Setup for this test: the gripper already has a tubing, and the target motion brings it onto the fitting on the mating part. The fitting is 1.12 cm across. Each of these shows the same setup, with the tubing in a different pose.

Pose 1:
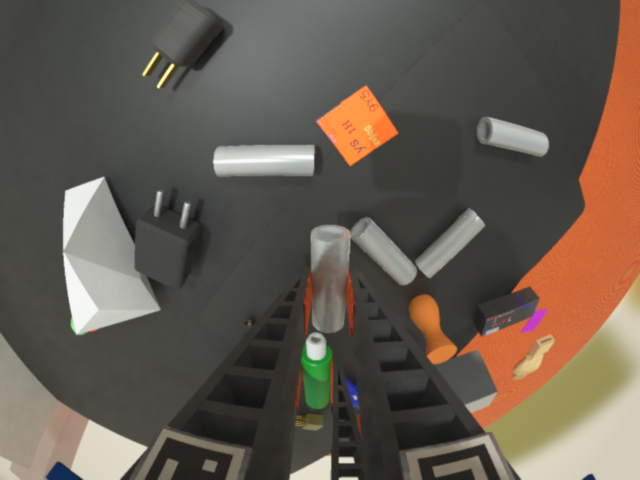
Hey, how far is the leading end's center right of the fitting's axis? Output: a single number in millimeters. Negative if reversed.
6.5
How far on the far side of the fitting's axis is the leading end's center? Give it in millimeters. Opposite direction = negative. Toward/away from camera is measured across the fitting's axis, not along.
1.7
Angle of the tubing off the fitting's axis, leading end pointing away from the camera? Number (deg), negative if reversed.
-5
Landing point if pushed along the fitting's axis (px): (327, 336)

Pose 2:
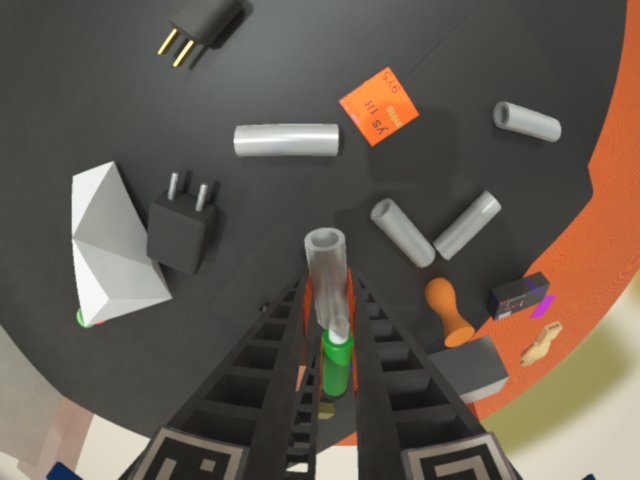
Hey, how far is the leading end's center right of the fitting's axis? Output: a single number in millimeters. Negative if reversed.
-3.5
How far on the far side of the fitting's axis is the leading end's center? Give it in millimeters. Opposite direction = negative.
-0.4
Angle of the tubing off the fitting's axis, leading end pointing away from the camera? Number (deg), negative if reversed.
1
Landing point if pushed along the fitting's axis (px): (333, 322)

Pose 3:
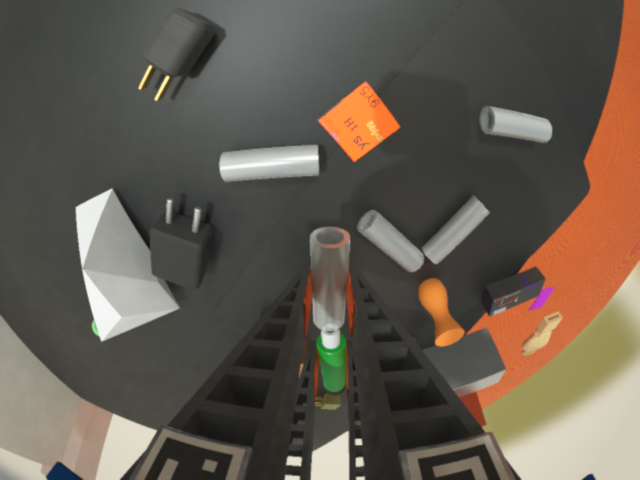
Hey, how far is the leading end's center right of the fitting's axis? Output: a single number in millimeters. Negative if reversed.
-0.3
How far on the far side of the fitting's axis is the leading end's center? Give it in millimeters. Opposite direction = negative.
-4.3
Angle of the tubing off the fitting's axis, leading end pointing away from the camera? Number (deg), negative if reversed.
-5
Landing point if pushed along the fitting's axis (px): (330, 335)

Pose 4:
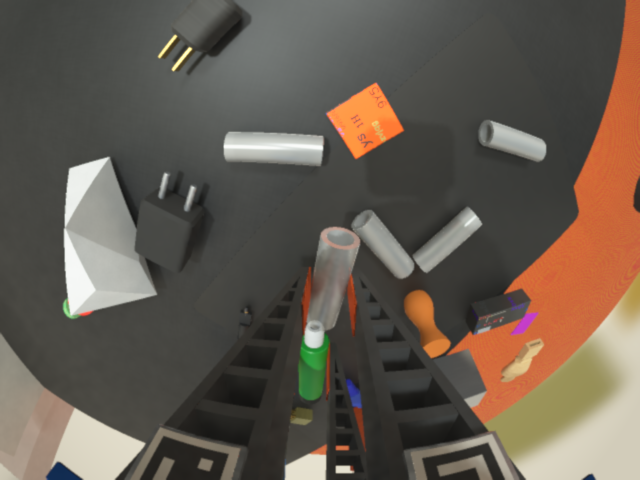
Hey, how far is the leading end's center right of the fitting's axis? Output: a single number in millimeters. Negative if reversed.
2.8
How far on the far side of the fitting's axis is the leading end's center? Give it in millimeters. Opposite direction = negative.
-2.0
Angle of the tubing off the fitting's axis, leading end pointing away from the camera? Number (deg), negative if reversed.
0
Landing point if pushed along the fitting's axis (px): (319, 329)

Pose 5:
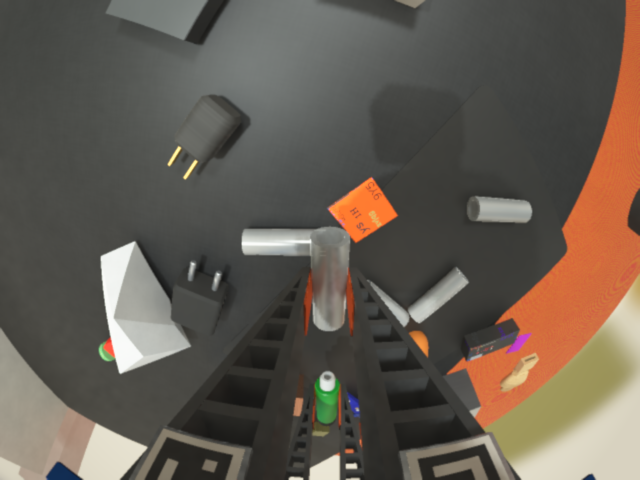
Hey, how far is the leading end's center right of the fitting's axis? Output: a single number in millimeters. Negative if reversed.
0.0
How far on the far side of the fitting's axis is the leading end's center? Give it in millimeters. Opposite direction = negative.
0.0
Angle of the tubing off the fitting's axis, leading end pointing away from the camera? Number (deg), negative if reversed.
0
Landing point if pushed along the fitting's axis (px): (327, 376)

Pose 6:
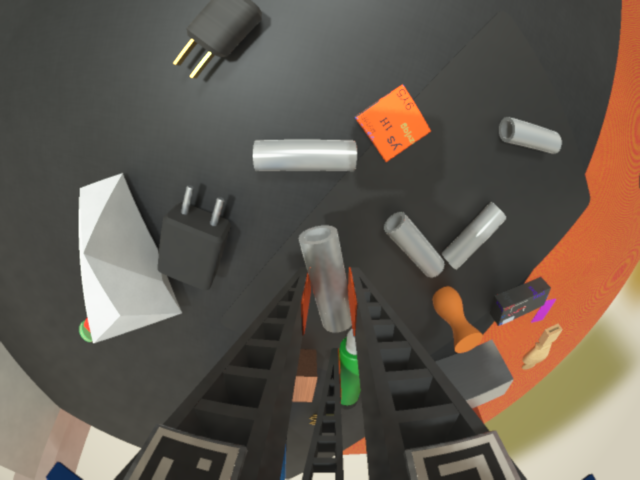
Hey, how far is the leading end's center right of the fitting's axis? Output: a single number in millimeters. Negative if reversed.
-11.0
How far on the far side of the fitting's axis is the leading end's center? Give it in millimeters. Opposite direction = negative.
-2.0
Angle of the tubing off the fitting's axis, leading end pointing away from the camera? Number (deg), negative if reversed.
-3
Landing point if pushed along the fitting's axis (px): (337, 333)

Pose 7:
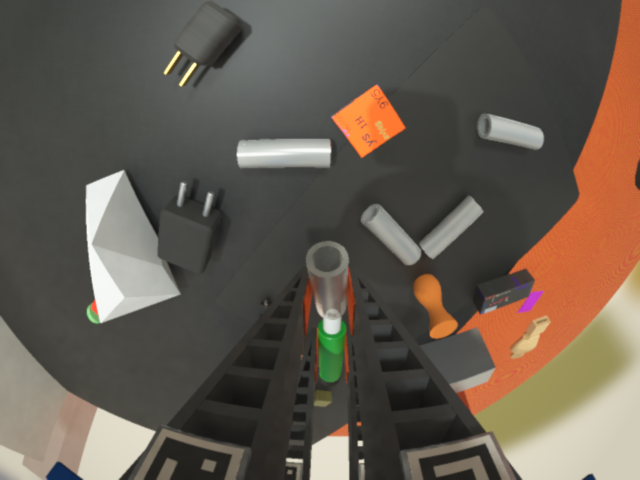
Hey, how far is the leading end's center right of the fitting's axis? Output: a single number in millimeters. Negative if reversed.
-0.8
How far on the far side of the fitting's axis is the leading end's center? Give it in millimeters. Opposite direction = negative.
-6.0
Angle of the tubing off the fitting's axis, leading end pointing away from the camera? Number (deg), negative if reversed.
18
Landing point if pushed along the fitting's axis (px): (330, 322)

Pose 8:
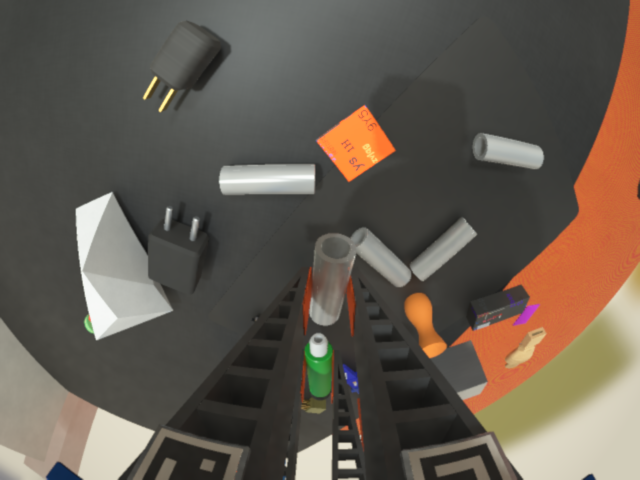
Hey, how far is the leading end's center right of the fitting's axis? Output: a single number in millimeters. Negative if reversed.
3.9
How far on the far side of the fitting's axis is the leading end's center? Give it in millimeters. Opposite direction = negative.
0.6
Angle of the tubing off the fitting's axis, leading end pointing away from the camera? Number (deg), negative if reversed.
8
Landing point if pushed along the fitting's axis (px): (324, 338)
